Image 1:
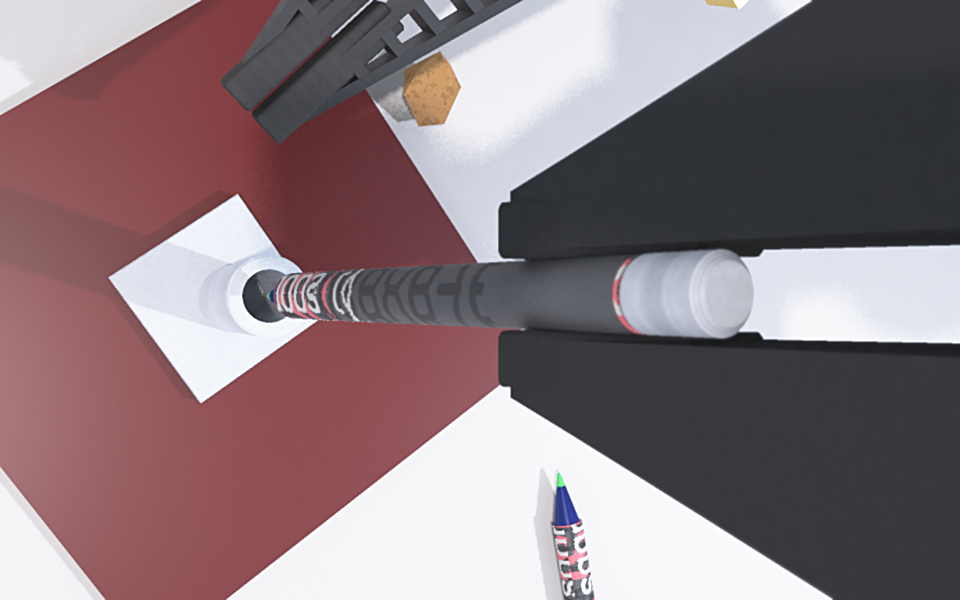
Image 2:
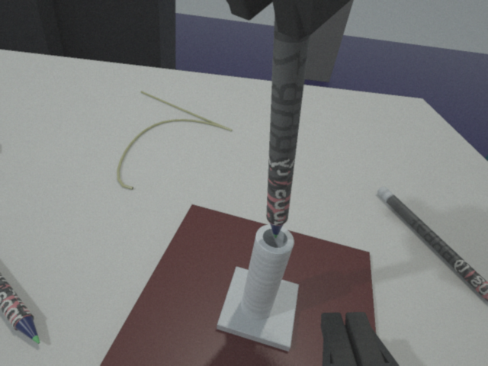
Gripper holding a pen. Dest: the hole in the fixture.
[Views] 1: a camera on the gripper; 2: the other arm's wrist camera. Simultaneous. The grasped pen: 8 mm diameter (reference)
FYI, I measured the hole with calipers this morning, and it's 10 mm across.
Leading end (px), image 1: (269, 296)
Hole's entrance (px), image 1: (269, 296)
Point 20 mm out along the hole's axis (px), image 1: (290, 294)
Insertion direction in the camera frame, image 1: [-0.36, 0.01, 0.93]
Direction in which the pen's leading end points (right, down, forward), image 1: [-0.53, 0.00, 0.85]
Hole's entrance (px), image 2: (275, 237)
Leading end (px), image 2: (275, 237)
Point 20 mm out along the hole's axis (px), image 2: (285, 200)
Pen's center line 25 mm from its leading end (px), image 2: (278, 194)
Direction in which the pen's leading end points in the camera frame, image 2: [0.02, 0.71, 0.71]
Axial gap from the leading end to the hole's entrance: 0.2 mm
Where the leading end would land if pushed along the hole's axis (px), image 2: (275, 237)
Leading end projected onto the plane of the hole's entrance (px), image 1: (268, 296)
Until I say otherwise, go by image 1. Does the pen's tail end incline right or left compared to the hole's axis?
Right
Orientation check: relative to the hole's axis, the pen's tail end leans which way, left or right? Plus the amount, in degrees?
10.7° right
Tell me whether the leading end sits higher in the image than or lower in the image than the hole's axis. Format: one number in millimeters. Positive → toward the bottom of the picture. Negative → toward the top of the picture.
0.0
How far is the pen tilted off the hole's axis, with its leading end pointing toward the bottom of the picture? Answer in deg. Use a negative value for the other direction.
-0.6
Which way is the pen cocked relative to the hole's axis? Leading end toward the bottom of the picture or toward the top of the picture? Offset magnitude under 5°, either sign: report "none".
none
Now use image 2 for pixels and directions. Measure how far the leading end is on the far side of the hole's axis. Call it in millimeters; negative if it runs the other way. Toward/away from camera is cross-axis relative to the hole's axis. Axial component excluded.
0.1
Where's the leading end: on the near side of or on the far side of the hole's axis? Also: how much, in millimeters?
0.1 mm to the far side
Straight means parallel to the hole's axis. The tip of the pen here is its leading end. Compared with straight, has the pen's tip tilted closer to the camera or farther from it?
Farther from the camera.
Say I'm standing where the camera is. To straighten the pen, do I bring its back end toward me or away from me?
Away
